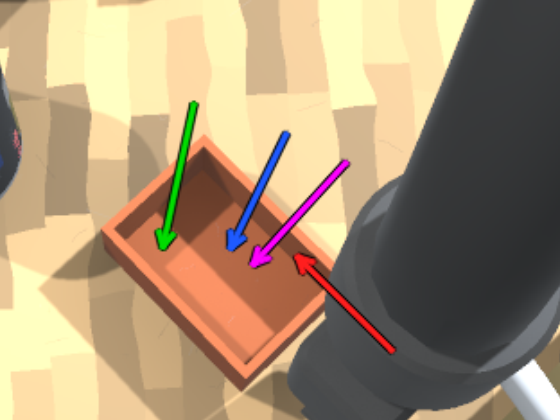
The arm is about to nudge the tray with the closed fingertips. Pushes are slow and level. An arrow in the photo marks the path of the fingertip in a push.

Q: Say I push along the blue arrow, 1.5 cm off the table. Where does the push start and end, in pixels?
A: From (286, 134) to (230, 247)

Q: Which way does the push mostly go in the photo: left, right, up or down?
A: down

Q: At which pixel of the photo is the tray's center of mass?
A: (222, 265)

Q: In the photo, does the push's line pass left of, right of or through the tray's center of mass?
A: Through it

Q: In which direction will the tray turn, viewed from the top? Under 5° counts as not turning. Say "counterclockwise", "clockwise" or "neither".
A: neither
